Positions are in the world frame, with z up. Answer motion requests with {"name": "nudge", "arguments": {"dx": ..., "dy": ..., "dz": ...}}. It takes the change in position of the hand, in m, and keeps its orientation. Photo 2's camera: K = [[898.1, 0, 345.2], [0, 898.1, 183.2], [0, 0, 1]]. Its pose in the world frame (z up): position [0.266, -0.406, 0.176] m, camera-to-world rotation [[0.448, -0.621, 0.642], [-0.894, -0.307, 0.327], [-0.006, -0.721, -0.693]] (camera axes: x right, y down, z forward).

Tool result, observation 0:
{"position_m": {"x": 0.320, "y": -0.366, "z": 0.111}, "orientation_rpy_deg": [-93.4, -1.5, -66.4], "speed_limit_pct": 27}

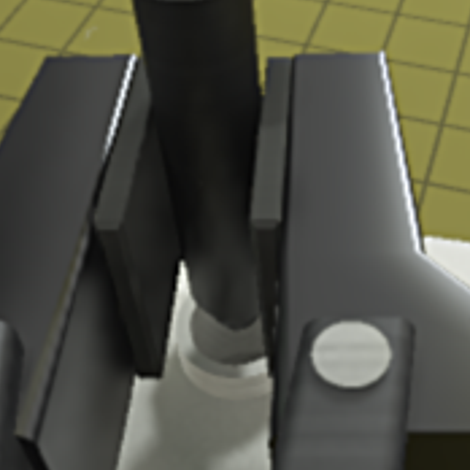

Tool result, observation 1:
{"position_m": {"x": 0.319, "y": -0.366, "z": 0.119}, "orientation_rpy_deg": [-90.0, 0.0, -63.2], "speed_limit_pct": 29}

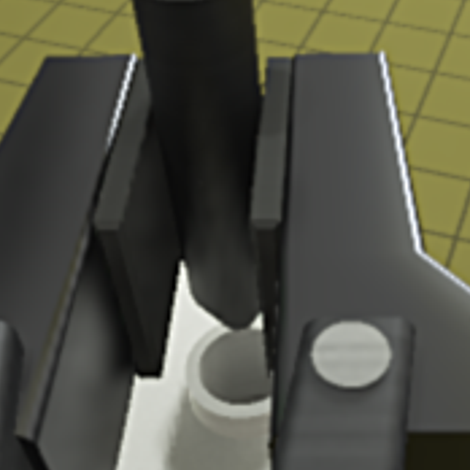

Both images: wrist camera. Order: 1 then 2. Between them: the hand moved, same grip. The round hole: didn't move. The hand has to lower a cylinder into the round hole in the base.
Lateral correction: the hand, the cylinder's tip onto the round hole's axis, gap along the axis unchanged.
{"name": "nudge", "arguments": {"dx": 0.000, "dy": 0.000, "dz": 0.000}}

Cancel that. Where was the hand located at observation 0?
{"x": 0.320, "y": -0.366, "z": 0.111}
